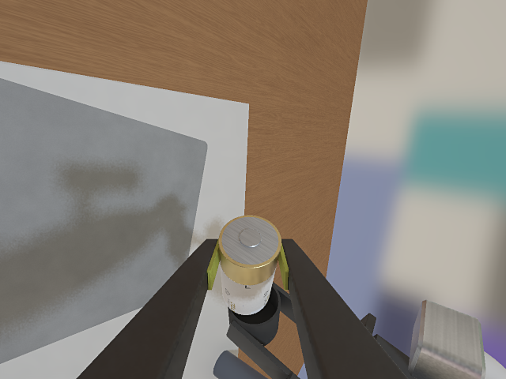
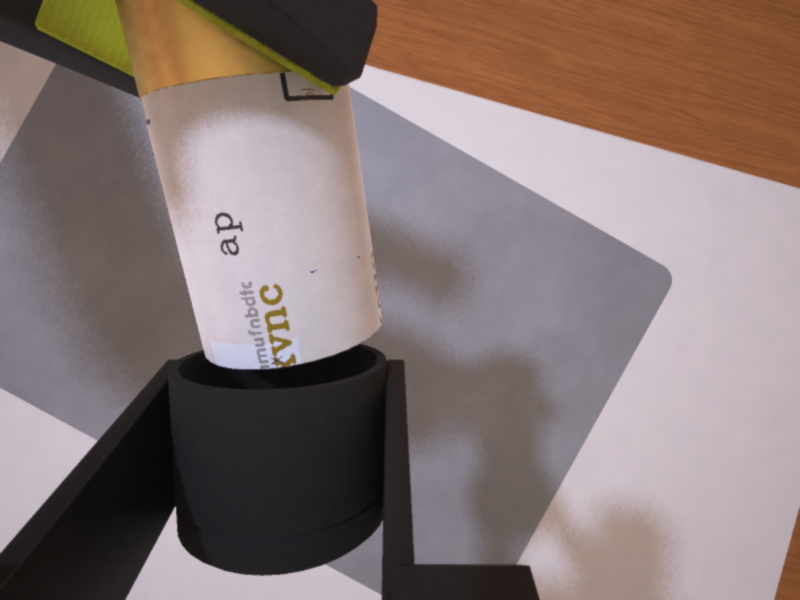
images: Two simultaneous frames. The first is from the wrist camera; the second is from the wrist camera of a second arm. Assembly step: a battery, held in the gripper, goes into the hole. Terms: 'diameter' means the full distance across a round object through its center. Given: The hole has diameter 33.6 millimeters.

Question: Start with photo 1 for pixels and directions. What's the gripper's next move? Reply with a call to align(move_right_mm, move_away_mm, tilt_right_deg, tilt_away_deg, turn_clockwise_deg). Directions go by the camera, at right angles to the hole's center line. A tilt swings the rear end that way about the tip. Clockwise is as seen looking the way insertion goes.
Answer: align(5.4, -5.3, -3, 11, 0)
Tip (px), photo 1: (246, 290)
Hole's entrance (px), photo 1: (254, 299)
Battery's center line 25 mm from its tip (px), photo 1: (247, 272)
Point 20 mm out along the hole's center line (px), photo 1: (254, 280)
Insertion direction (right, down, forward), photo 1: [0.00, 0.85, 0.53]
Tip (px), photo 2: (296, 332)
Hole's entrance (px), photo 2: (281, 359)
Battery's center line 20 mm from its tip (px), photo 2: (275, 227)
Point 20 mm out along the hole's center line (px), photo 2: (278, 244)
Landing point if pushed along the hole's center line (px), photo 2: (296, 349)
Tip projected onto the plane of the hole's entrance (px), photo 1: (246, 292)
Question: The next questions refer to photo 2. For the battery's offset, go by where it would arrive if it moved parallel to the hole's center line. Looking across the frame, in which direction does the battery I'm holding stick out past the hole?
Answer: To the right.
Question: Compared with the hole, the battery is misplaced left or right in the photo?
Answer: Right
